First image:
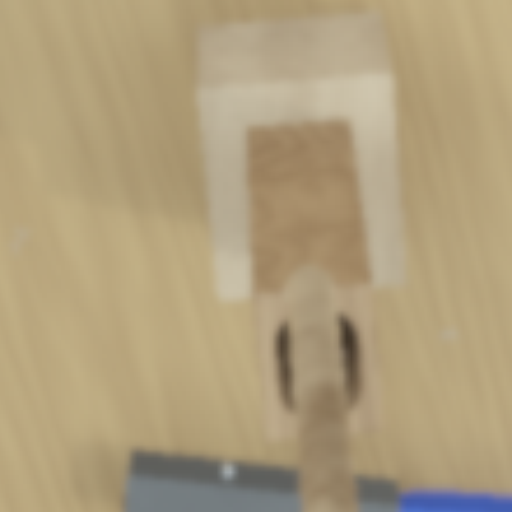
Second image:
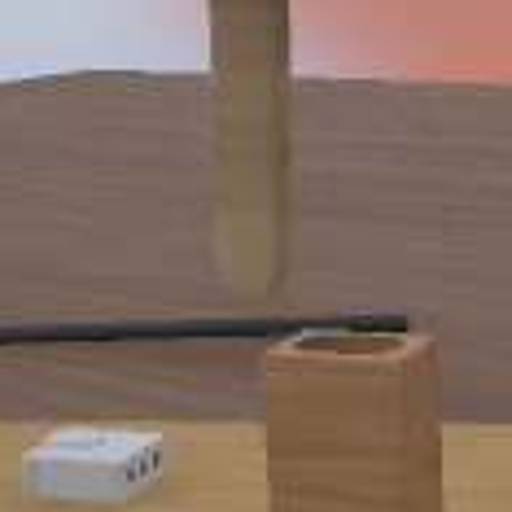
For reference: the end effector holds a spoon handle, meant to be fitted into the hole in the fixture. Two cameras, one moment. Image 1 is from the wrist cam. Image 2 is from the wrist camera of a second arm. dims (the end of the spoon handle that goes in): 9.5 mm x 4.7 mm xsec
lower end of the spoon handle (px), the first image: [310, 289]
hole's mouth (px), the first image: [318, 365]
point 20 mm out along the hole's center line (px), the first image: [327, 461]
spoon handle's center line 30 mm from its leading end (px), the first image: [324, 450]
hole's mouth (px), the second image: [349, 344]
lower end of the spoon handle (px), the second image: [256, 292]
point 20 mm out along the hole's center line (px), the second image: [340, 169]
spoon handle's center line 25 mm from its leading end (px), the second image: [250, 73]
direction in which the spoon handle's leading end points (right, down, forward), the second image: [0.00, 0.93, 0.37]
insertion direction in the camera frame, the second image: [0.05, 0.93, 0.35]
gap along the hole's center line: 5.6 mm
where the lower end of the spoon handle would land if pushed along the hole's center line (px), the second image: [259, 339]
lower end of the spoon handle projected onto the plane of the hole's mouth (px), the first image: [308, 265]
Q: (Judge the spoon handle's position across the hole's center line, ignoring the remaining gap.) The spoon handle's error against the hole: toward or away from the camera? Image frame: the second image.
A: Away
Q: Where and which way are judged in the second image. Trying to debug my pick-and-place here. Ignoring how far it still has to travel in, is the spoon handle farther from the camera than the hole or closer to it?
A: Farther
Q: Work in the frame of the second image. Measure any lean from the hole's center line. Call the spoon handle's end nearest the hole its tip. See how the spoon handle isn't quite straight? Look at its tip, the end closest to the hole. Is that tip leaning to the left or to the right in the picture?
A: Left
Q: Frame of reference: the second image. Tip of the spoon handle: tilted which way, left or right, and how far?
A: 2° to the left
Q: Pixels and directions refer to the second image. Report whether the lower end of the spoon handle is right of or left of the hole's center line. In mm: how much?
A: left, 10.4 mm
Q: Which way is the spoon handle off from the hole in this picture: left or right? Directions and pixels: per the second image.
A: left
